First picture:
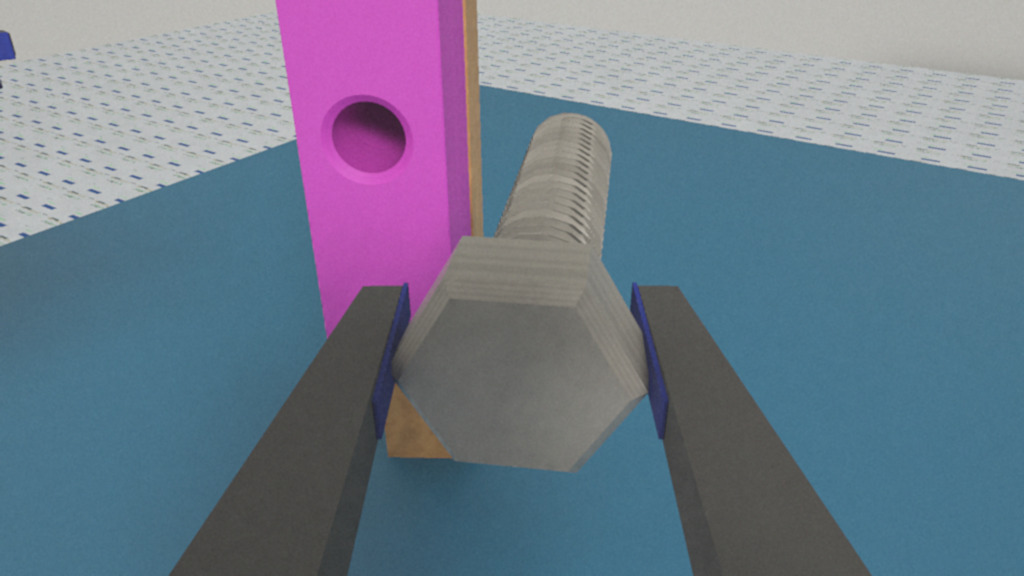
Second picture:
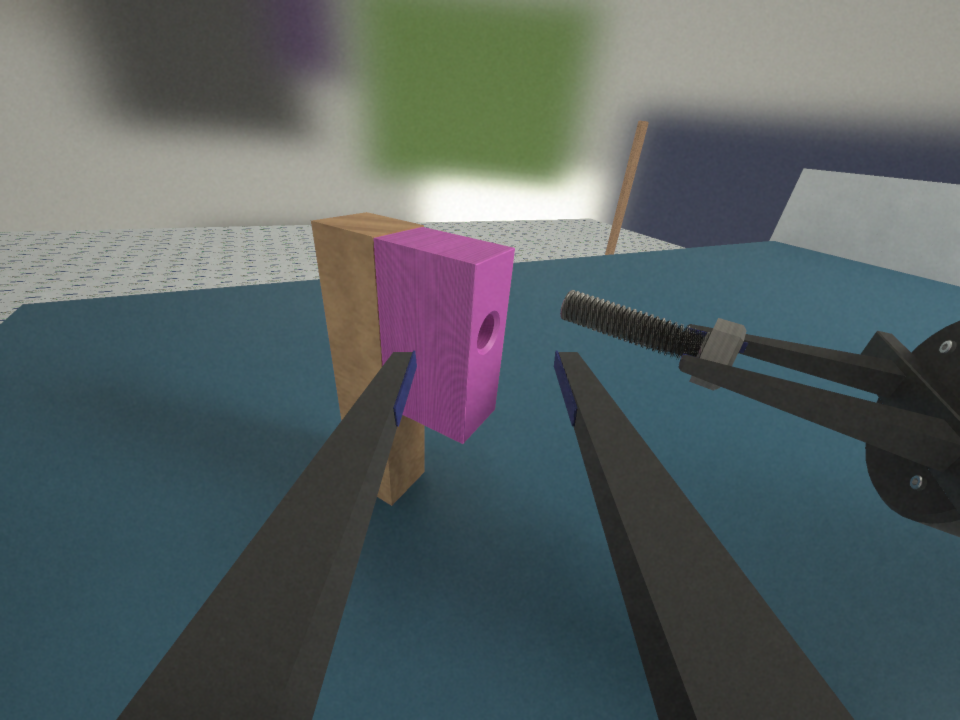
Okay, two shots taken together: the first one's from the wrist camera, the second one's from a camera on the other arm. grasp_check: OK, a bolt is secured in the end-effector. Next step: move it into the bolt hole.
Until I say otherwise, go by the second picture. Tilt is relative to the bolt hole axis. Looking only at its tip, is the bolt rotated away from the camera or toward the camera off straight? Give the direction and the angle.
Away from the camera, 6°
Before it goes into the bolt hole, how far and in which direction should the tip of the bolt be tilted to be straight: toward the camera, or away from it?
6° toward the camera
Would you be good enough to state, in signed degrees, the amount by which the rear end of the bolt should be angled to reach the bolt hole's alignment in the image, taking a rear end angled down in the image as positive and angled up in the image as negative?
-3°
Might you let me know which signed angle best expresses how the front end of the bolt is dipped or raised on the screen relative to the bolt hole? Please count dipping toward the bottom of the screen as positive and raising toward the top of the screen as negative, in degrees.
-3°
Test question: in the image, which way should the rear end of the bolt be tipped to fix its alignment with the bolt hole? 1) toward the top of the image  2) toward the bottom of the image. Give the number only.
1
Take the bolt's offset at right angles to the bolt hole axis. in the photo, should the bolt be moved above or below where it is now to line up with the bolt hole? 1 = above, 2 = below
2
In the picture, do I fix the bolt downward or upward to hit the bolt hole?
Fix it downward in the picture.
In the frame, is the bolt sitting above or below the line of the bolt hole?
Above
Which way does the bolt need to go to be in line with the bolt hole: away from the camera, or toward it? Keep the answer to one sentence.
It needs to go toward the camera.
